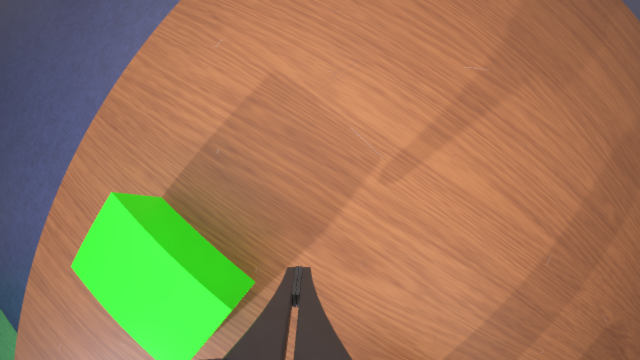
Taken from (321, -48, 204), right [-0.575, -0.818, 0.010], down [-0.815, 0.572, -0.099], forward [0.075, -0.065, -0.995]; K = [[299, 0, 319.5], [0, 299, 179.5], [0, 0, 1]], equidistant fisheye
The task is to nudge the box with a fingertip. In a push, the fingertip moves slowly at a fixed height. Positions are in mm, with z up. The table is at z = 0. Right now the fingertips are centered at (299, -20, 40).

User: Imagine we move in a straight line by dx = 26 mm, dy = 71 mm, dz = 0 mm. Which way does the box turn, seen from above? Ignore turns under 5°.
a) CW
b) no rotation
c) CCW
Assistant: a
